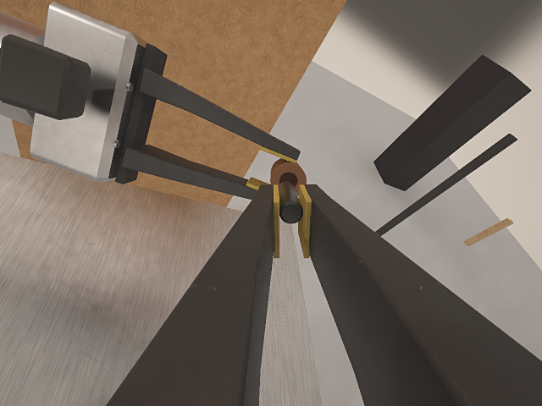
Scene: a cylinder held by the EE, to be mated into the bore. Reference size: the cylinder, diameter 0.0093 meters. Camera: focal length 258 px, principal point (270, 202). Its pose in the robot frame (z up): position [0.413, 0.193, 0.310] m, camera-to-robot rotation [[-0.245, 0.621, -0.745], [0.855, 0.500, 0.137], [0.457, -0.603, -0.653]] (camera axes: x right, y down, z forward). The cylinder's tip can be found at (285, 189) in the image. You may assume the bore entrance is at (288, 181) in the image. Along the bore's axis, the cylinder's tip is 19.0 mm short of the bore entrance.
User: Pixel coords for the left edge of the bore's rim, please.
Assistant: (279, 181)
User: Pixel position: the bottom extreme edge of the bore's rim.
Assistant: (288, 190)
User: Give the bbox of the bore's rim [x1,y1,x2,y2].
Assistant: [279, 172, 297, 190]
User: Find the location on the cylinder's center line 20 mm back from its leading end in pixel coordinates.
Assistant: (288, 199)
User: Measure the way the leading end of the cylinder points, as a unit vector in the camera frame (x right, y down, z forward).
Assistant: [0.01, -0.27, 0.96]
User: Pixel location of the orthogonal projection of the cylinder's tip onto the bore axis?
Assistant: (290, 188)
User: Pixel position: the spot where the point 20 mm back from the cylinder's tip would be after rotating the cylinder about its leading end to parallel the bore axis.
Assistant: (288, 199)
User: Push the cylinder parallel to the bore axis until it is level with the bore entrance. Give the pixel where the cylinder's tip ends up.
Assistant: (284, 182)
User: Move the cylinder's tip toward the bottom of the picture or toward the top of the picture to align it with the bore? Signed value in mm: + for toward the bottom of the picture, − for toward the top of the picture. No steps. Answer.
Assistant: -0.6
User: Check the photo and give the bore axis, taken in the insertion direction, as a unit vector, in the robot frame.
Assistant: [-0.89, 0.00, -0.46]
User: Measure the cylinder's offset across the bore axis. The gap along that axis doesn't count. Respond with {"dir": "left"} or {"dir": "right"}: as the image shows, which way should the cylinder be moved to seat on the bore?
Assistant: {"dir": "right"}
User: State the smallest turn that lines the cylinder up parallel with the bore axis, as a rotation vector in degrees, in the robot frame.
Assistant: [0, 0, 0]
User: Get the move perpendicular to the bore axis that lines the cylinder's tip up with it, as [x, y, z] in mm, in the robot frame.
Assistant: [-0.8, 1.8, 1.6]
